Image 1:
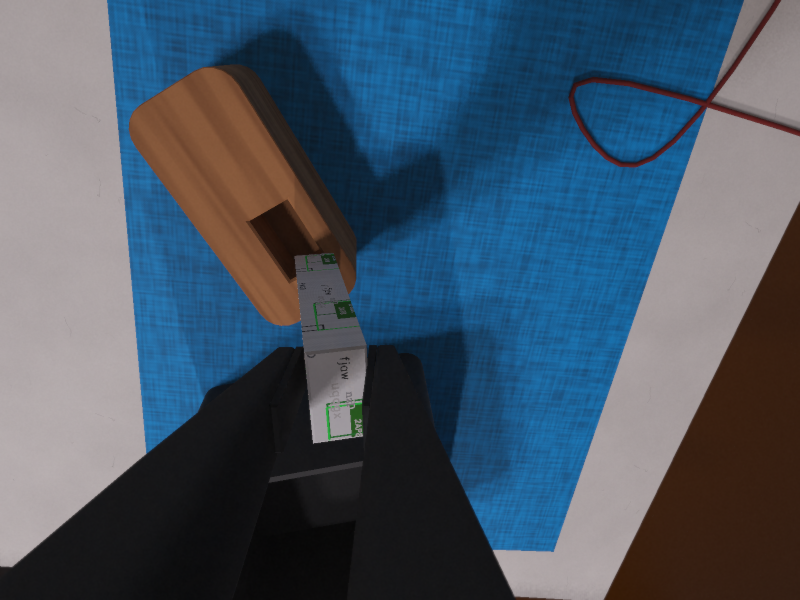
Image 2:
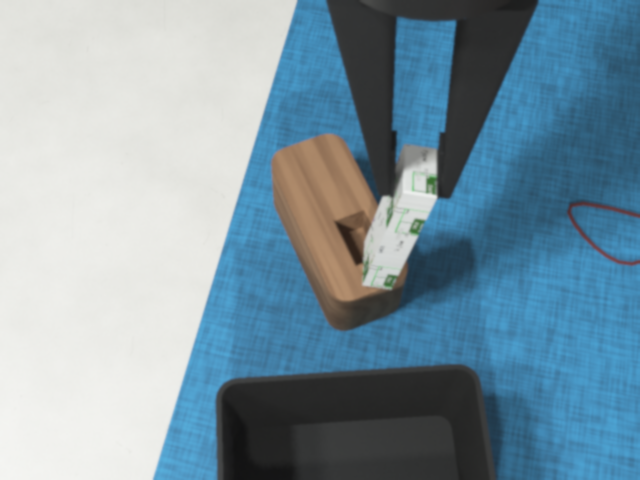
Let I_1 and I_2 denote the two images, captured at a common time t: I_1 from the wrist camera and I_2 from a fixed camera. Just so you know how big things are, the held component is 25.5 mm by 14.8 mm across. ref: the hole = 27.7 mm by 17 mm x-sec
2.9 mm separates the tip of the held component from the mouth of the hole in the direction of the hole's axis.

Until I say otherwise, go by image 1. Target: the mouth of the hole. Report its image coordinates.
[288, 241]

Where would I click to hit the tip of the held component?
[316, 285]

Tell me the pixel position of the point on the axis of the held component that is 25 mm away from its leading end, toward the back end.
[321, 307]

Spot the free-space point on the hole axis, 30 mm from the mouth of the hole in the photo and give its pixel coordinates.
[277, 270]

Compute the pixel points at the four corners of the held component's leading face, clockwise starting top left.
[296, 256], [331, 254], [335, 312], [301, 315]

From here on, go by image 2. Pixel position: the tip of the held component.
[377, 265]

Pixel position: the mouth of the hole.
[360, 236]

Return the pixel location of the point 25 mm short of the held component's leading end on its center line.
[388, 241]

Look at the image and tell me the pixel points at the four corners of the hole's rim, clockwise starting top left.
[334, 220], [364, 209], [386, 252], [356, 264]

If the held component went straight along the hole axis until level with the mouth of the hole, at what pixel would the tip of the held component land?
[377, 268]

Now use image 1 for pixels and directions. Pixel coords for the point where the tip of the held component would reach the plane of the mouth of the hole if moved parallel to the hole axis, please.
[317, 282]

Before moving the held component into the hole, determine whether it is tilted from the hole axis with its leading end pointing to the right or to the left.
left

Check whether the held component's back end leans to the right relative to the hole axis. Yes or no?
yes

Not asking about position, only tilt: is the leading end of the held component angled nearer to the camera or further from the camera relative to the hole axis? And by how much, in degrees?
6.7° further

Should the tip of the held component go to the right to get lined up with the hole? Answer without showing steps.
no

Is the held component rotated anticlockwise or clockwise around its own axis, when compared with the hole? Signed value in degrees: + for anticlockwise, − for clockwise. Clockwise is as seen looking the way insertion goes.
-27.5

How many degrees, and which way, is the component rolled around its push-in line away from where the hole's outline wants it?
27.5° clockwise.

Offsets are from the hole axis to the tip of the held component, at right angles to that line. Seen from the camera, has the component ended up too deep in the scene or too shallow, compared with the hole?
Too deep

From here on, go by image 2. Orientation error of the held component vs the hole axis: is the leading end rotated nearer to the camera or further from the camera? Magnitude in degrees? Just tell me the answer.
4.8° nearer

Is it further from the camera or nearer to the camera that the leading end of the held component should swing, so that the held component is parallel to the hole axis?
further
